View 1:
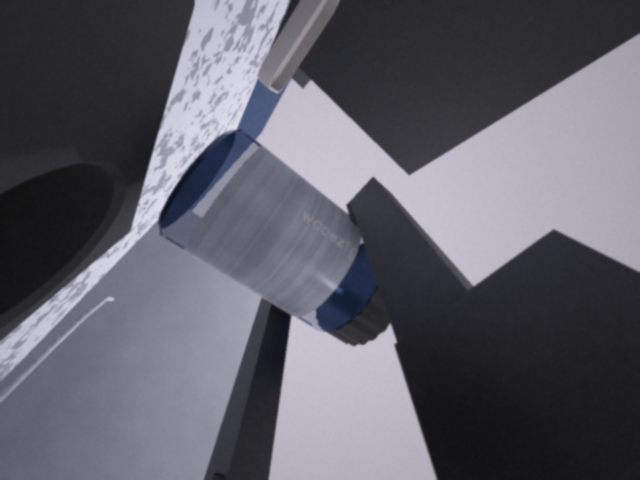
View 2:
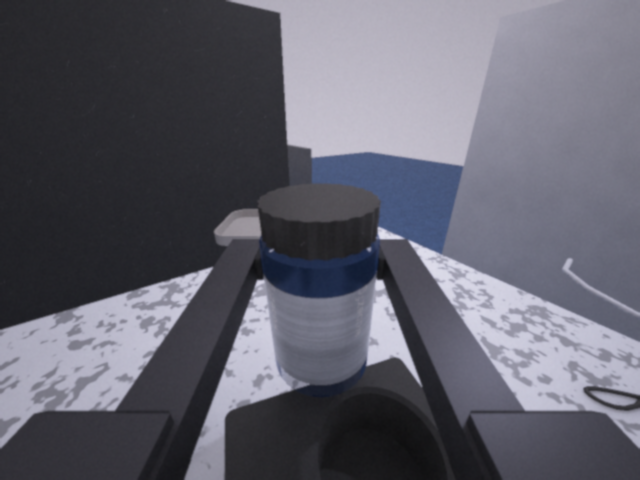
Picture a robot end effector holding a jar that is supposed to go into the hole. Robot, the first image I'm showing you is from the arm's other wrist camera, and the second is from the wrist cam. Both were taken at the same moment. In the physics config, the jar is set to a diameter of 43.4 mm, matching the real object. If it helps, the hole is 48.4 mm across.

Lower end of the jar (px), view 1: (199, 180)
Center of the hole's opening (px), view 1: (37, 255)
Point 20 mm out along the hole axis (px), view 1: (125, 299)
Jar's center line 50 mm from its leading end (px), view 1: (317, 262)
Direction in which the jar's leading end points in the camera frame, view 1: [-0.77, -0.57, -0.29]
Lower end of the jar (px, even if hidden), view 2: (321, 354)
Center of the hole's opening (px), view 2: (380, 452)
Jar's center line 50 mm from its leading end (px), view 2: (320, 266)
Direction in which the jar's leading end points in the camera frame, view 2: [0.01, 0.89, 0.45]
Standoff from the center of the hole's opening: 13 mm
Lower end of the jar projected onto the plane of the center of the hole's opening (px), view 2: (321, 372)
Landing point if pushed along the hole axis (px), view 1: (161, 152)

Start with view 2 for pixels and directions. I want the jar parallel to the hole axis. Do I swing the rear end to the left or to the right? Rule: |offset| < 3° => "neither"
neither

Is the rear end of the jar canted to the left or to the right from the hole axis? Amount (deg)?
Left, 0.6°

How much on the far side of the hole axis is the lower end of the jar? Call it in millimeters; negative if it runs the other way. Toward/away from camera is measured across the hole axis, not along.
29

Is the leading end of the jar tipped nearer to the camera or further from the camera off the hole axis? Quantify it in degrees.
Further, 0.8°

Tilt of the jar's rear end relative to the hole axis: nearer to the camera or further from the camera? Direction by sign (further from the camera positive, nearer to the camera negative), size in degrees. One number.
-0.8

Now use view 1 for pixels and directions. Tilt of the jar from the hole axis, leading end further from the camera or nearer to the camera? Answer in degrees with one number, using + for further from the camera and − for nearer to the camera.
1.0

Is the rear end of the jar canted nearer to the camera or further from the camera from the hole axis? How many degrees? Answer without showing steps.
Nearer, 1.0°
